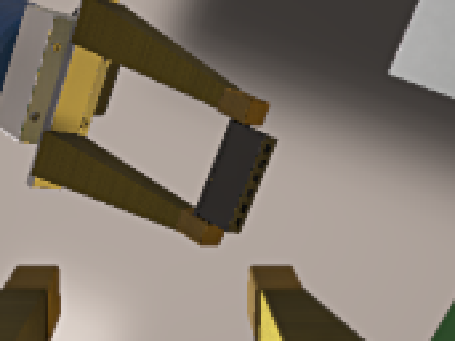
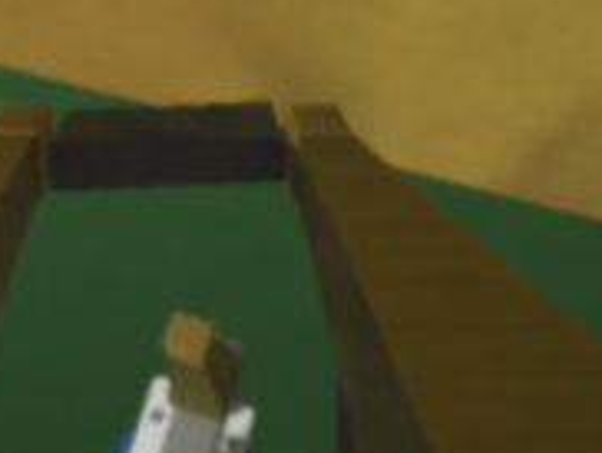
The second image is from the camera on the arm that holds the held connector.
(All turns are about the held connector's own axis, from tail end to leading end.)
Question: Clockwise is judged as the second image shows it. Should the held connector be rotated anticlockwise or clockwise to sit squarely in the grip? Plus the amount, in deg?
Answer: clockwise, 3°
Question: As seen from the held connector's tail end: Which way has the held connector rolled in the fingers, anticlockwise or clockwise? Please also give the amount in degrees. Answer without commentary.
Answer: anticlockwise, 3°
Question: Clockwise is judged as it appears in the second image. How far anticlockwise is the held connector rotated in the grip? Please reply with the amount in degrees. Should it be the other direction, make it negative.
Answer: 3
